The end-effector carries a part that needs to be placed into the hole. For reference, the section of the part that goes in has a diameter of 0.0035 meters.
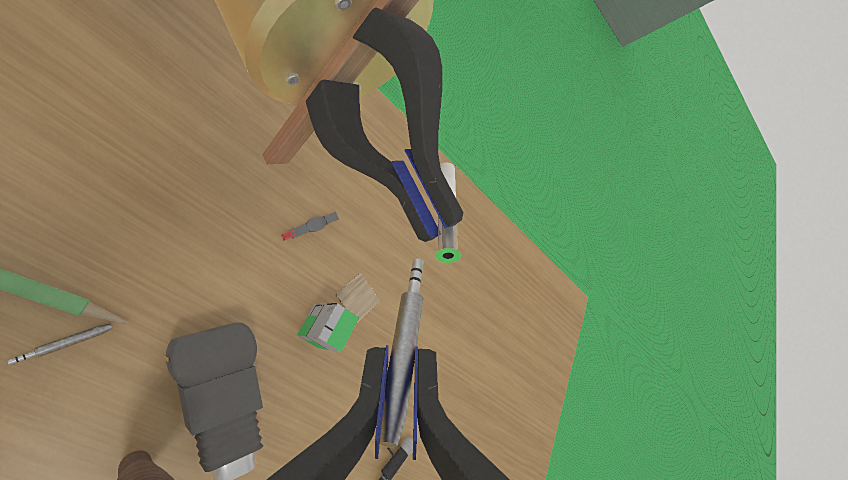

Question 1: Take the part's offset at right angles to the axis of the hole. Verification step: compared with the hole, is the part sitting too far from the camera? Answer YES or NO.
YES
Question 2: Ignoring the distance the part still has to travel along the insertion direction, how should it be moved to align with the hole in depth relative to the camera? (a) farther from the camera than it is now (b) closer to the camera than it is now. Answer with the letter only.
b
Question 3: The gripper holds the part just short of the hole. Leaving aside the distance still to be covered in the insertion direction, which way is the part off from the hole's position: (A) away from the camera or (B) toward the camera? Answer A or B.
A
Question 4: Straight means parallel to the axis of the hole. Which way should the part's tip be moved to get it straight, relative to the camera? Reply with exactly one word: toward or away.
toward
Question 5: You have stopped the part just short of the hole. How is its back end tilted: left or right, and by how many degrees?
Left, 6°
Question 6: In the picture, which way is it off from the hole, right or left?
left
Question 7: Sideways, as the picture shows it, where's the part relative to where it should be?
Too far left
